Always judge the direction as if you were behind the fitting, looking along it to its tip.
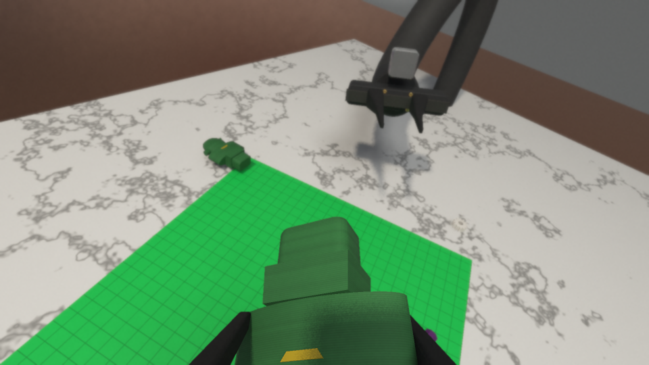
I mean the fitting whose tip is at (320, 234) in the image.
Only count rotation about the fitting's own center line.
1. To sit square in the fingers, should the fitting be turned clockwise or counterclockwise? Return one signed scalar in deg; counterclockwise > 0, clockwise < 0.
-24

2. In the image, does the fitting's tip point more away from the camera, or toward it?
away
